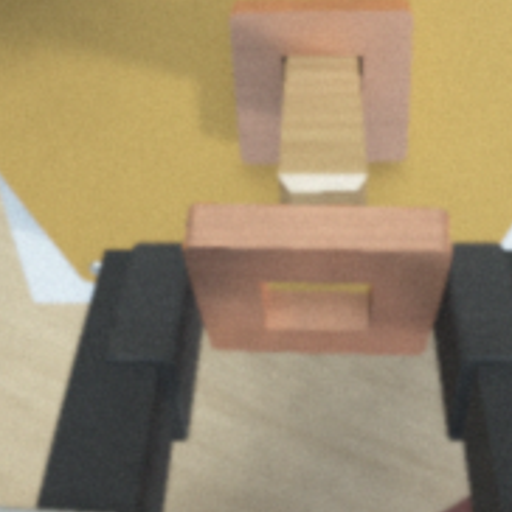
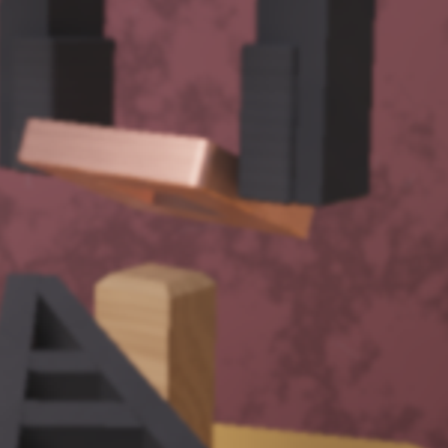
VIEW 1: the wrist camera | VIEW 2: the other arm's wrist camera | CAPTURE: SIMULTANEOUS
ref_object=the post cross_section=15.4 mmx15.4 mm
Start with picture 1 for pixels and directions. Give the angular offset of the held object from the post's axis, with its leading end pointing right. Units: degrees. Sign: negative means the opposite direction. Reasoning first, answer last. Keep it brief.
Leading end at [318, 267]
10 mm back along its center line: [317, 322]
If it were straight, that would be at [318, 310]
The difference has a component of 1.8 px left
At about 6.35 px/mm, that's 1.8 / 6.35 = 0.3 mm
Its back end leans asin(0.3 / 10) = 2° that way, so its leading end points right
Answer: 2
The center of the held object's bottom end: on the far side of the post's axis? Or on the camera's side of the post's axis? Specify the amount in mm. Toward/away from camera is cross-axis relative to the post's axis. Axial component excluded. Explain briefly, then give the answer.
Picture 1: leading end at [318, 267], post at [323, 216]
Picture 2: leading end at [163, 200], post at [157, 273]
Let g be the gap along the axis, d the offset away from picture 1's camera, and s the offset to the right in picture 1
s ≈ -0.9 mm
In picture 1 it looks 8.4 mm out along the axis: 0.62 g + 0.78 d = 8.4
In picture 2 it looks 12.7 mm out along the axis: 0.98 g + 0.17 d + 0.12 s = 12.7
Solving: g = 13.0 mm, d = 0.4 mm
Answer: 0.4 mm to the far side
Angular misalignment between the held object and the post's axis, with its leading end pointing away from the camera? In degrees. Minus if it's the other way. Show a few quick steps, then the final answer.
If it were straight, the held object would be seen about 42° from end-on
It's seen about 62° from end-on
Its back end leans 62 - 42 = 20° away from the camera, so its leading end points towards the camera
Answer: -20
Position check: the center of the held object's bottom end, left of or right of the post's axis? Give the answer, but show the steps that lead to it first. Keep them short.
Leading end at [318, 267], post at [323, 216]
Gap along the axis ≈ 13.1 mm
Pushed straight on, it lands at [318, 218]
Its miss has a component of 5.2 px left
Scale that way ≈ 5.66 px/mm
Offset = 5.2 / 5.66 = 0.9 mm
Answer: left
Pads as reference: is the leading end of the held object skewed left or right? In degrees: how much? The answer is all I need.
2° right
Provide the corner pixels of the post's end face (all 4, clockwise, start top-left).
[290, 191], [356, 190], [355, 240], [292, 241]
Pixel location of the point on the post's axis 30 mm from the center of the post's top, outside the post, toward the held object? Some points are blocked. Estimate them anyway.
[324, 340]
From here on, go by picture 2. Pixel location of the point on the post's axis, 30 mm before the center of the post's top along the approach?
[160, 103]
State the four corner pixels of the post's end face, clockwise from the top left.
[111, 273], [149, 263], [201, 272], [165, 283]
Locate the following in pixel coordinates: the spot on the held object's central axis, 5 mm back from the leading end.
[170, 172]
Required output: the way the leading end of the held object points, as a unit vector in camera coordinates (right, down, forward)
[-0.25, 0.95, -0.18]
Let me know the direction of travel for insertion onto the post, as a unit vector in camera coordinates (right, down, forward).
[-0.02, 1.00, 0.07]
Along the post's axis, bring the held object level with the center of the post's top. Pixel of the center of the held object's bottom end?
[162, 273]
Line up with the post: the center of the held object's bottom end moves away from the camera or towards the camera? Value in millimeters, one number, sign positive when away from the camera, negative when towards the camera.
0.2
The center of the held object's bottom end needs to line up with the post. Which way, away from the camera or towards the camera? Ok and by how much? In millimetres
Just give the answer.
0.2 mm away
